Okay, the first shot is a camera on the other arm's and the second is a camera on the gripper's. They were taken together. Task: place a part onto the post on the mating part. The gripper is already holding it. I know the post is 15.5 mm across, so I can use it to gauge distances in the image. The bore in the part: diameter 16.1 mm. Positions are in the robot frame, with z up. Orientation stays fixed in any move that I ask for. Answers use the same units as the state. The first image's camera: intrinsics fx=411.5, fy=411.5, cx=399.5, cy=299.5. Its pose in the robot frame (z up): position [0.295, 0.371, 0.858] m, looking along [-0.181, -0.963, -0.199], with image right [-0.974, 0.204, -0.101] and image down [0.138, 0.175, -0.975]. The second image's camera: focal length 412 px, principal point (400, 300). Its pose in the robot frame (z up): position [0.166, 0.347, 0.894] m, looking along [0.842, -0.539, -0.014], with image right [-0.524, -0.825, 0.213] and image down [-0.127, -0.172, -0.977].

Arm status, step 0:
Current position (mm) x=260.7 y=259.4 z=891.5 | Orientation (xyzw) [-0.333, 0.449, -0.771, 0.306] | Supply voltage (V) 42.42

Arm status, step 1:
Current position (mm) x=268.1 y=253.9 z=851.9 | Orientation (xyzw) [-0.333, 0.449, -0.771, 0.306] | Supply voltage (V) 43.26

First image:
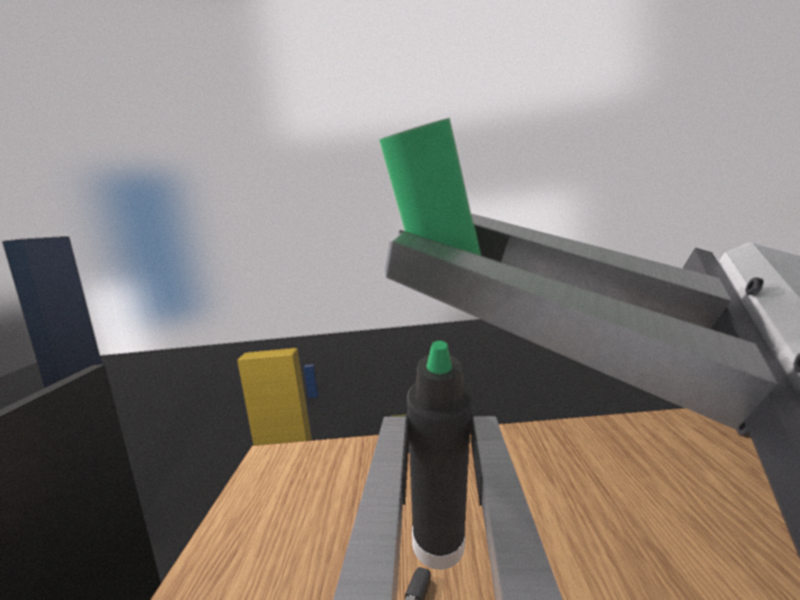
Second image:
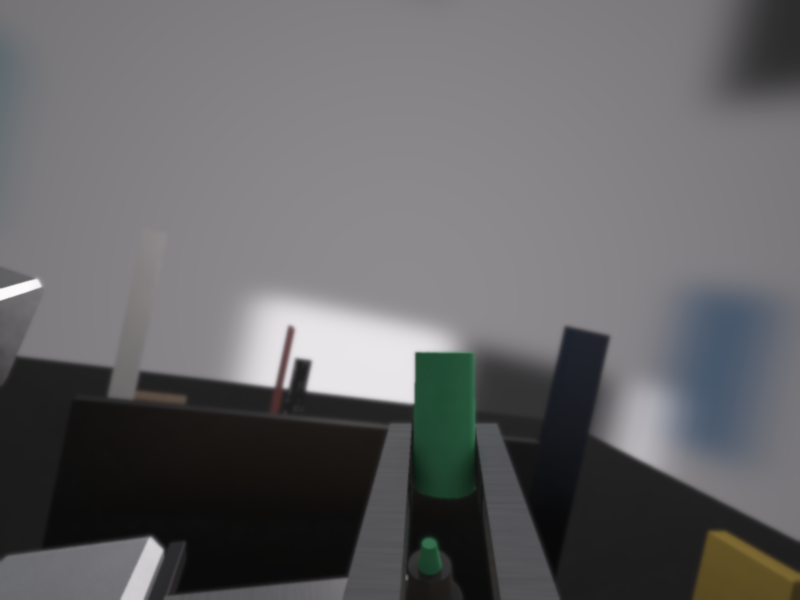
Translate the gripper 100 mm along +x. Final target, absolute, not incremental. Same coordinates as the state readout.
x=368.1 y=253.9 z=851.9
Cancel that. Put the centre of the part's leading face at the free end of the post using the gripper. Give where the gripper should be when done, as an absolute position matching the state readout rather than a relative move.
x=272.5 y=250.7 z=830.7
